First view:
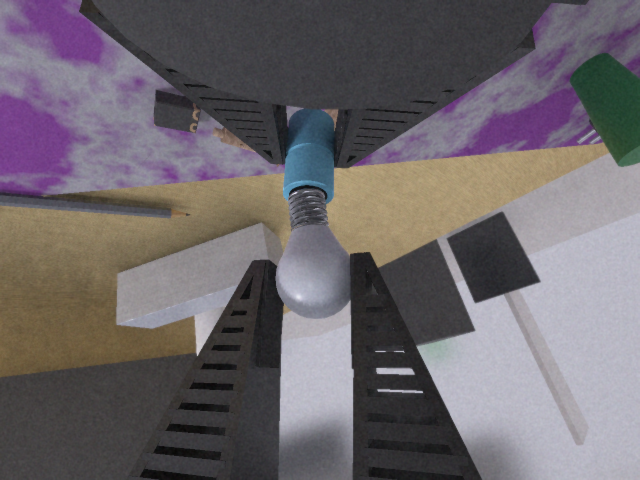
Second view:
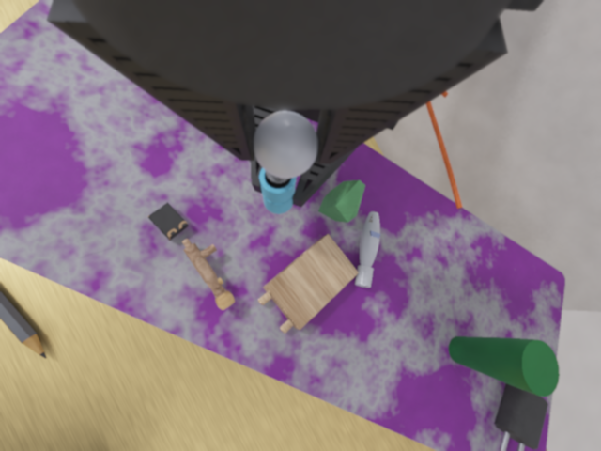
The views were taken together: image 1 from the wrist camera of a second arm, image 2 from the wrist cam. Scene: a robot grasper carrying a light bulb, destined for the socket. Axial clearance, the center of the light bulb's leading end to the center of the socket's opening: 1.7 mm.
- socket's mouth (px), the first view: (308, 195)
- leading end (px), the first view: (306, 196)
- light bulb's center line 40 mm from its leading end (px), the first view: (319, 306)
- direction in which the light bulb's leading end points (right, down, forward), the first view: [-0.13, -0.94, 0.31]
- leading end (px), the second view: (277, 171)
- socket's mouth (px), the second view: (277, 176)
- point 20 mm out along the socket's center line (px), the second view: (277, 157)
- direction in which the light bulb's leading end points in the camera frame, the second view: [-0.19, 0.16, 0.97]
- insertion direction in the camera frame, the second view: [-0.07, 0.27, 0.96]
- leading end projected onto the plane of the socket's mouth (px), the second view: (277, 172)
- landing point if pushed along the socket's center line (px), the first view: (306, 192)

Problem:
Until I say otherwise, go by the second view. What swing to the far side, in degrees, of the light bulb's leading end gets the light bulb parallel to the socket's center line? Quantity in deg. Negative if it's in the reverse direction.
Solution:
-7

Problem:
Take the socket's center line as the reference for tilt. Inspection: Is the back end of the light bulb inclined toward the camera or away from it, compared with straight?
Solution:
The back end is inclined 7° toward the camera.

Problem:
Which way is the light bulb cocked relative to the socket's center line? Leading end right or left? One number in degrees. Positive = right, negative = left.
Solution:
-7

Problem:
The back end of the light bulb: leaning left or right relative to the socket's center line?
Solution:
right

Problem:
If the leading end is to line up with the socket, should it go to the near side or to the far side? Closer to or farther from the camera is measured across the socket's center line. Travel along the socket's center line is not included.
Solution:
near side

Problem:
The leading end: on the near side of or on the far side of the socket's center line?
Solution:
far side
